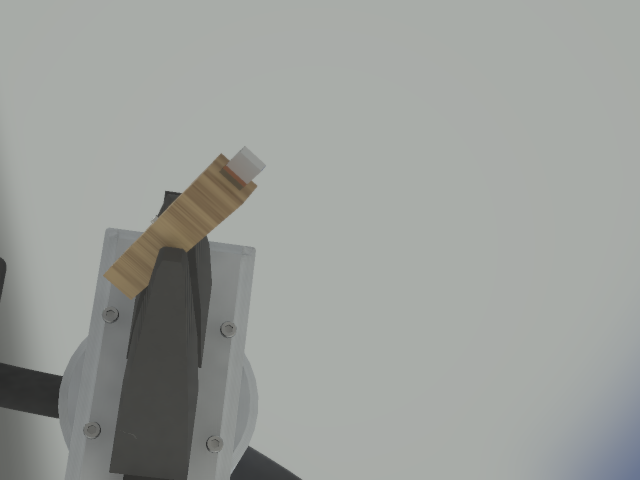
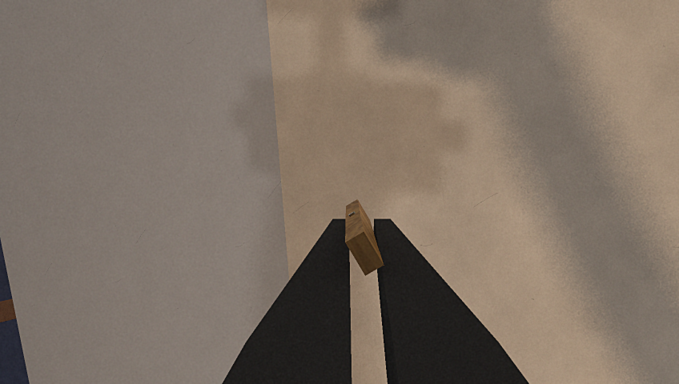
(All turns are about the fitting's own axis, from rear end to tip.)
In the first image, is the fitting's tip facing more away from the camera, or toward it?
toward
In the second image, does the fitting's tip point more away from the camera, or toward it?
away
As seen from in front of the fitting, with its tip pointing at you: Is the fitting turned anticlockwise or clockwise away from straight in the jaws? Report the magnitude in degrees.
clockwise, 31°
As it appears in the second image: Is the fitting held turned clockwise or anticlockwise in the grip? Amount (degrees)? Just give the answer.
anticlockwise, 31°
